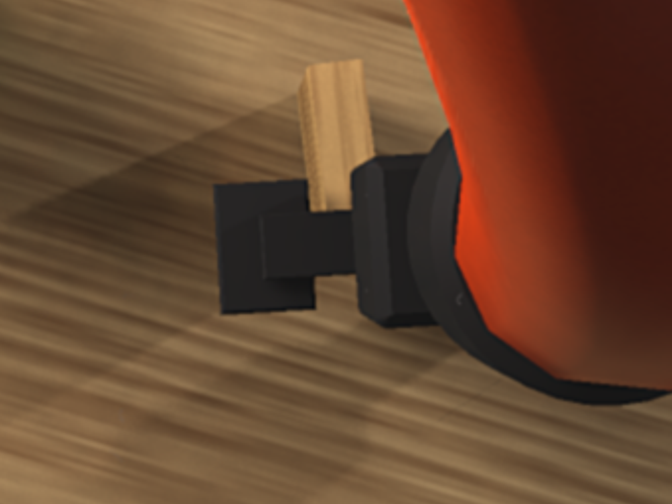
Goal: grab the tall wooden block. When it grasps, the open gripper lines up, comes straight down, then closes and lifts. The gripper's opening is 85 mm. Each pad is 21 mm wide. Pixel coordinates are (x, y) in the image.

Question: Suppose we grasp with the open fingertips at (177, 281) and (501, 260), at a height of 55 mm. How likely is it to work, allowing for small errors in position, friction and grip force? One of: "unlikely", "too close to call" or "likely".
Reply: unlikely
